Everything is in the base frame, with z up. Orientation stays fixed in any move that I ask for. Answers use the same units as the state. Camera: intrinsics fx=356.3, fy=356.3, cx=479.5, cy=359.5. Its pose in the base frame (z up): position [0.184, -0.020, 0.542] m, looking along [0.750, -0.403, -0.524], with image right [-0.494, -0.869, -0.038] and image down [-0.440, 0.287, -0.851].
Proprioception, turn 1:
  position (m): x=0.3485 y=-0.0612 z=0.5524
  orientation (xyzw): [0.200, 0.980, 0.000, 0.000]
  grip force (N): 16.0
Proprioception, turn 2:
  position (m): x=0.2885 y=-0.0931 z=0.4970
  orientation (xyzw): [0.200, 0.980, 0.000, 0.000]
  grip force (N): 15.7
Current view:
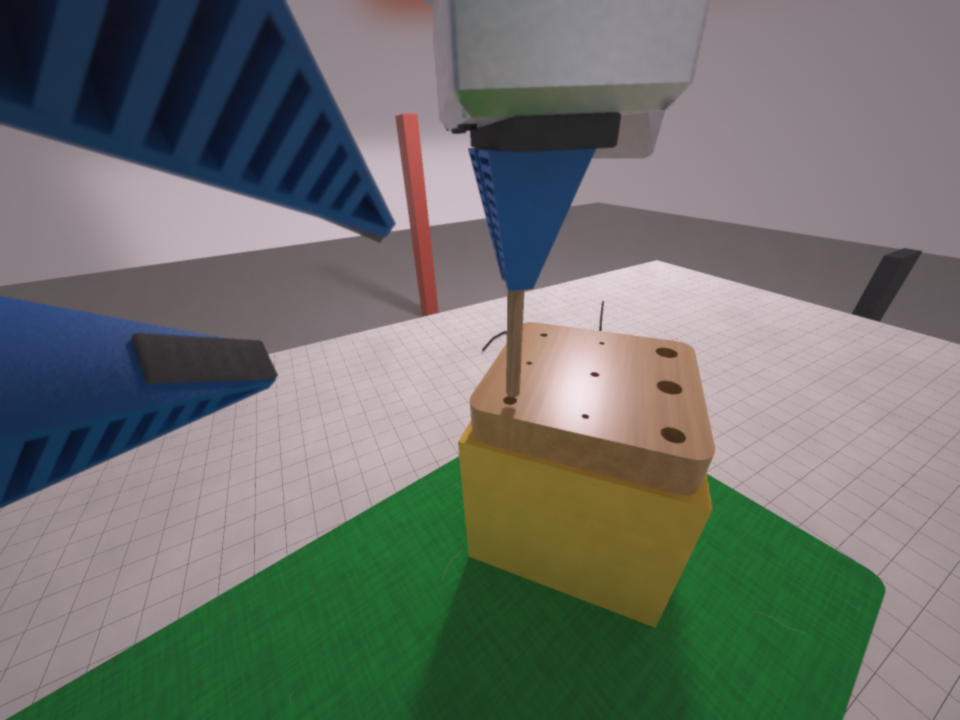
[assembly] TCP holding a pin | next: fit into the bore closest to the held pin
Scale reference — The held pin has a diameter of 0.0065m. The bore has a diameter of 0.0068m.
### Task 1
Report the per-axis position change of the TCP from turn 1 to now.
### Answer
x=-0.0600 y=-0.0319 z=-0.0554
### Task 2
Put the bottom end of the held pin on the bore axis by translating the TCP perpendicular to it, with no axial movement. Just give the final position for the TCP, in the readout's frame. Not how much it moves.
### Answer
x=0.2898 y=-0.0924 z=0.4970
